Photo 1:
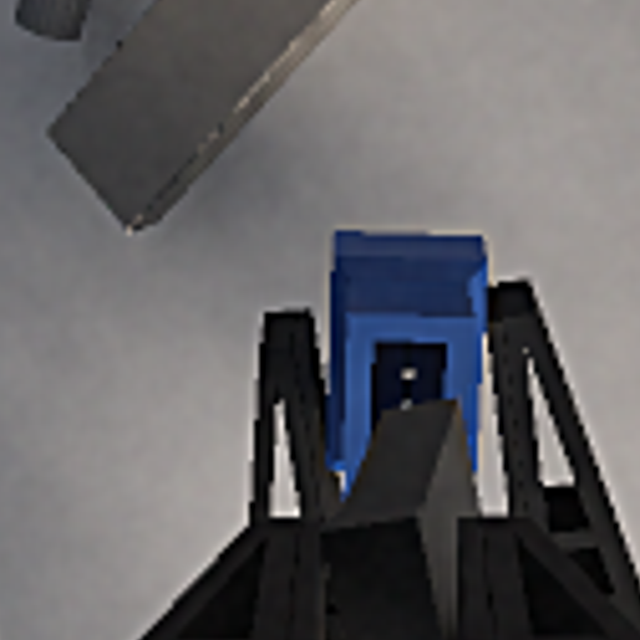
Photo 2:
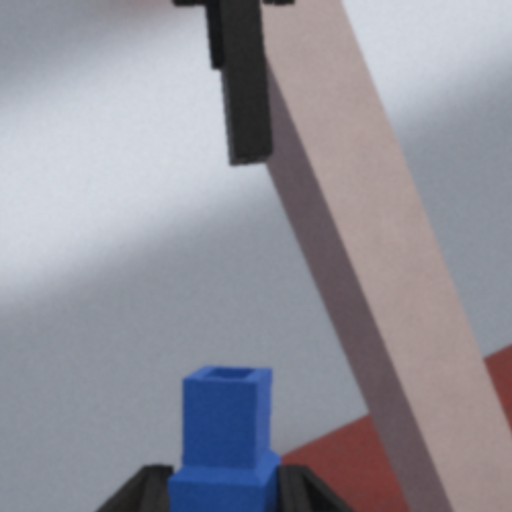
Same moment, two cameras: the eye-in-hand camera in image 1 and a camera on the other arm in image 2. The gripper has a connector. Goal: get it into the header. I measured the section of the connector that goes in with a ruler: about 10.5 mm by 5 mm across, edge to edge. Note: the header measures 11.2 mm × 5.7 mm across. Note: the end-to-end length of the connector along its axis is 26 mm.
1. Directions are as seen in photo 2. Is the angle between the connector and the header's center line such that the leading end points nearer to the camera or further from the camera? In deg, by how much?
1° nearer
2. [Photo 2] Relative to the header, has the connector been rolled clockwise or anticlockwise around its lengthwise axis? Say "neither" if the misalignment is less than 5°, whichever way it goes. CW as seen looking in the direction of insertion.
anticlockwise
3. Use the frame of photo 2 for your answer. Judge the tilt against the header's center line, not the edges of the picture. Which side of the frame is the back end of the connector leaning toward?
Left
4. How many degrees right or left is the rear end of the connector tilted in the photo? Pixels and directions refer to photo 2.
7° left.
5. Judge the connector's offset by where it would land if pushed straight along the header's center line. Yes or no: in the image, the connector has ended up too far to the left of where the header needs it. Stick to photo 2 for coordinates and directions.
No
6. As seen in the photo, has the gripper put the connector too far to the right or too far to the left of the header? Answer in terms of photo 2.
It has put it too far to the right.
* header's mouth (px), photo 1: (407, 412)
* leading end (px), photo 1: (437, 478)
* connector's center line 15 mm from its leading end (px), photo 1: (411, 558)
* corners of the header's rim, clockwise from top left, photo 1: (372, 340), (447, 342), (440, 482), (367, 480)
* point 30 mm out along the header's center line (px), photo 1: (411, 545)
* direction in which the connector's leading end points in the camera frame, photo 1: [0.11, -0.36, 0.93]
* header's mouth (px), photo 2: (229, 373)
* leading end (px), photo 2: (250, 161)
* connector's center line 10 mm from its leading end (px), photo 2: (243, 79)
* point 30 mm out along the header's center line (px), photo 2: (234, 136)
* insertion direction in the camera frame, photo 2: [-0.02, 0.97, 0.25]
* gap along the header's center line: 27.4 mm
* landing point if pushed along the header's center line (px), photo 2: (245, 370)
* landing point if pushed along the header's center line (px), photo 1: (429, 366)
